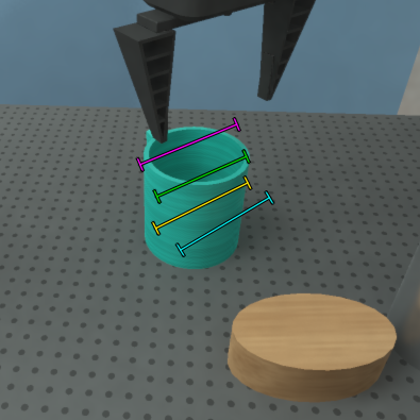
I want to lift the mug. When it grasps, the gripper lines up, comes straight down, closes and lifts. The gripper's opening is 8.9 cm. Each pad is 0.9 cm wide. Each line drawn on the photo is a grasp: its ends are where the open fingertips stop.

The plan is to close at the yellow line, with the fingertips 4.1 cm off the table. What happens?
It's held firmly, and lifts cleanly.
